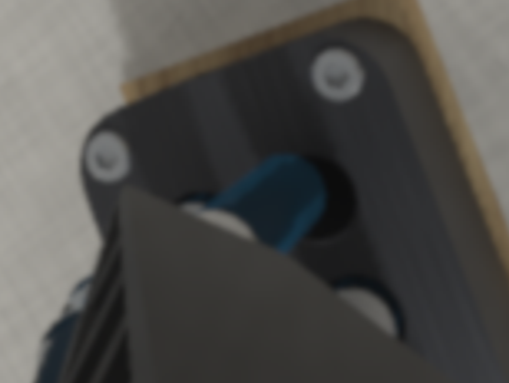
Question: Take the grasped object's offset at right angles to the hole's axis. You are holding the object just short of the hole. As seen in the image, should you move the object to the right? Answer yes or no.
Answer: Yes

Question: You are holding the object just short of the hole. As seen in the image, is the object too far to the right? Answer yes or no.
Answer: No

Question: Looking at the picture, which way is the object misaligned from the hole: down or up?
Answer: Up

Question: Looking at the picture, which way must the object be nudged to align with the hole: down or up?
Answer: Down

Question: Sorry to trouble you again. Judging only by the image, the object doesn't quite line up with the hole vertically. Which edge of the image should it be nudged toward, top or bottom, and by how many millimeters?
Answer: Bottom, 2.2 mm
